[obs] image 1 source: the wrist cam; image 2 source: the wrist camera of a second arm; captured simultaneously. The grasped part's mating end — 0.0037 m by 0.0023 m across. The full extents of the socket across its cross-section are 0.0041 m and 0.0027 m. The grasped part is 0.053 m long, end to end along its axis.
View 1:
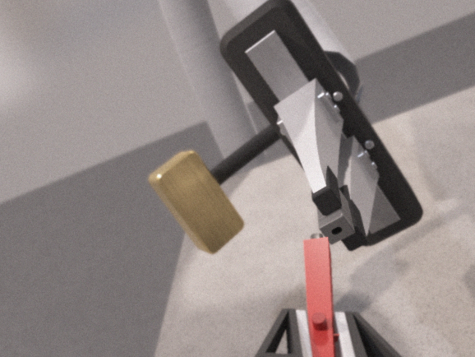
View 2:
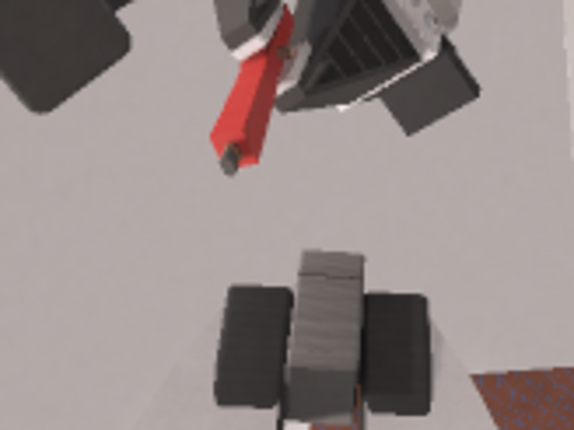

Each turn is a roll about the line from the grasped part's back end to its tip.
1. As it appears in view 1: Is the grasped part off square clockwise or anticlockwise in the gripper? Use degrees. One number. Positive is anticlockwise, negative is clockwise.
17
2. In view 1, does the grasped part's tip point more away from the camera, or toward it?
away
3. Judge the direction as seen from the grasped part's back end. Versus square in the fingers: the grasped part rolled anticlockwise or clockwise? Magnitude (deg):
anticlockwise, 17°
